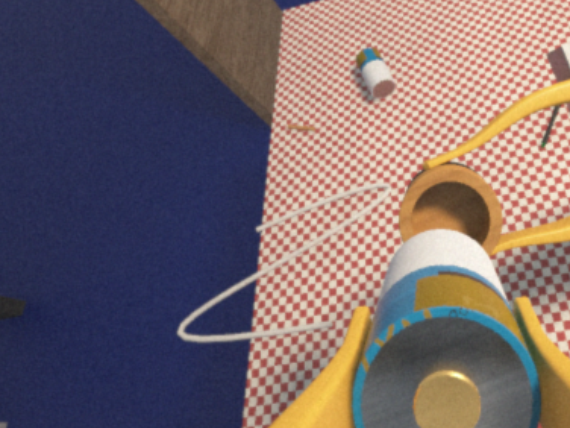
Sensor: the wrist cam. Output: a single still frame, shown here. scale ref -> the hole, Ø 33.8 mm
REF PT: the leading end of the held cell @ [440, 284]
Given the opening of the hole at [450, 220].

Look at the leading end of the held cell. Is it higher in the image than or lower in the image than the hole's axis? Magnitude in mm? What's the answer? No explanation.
lower, 6 mm

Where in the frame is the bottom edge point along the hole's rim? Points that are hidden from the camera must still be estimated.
[450, 260]

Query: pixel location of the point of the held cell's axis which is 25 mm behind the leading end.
[442, 318]

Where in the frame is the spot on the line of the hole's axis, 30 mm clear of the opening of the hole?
[453, 237]

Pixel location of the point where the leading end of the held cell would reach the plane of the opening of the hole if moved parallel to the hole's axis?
[438, 234]

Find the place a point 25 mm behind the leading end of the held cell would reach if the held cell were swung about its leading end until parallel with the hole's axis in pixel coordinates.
[442, 318]

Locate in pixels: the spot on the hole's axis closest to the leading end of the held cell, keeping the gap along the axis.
[458, 264]
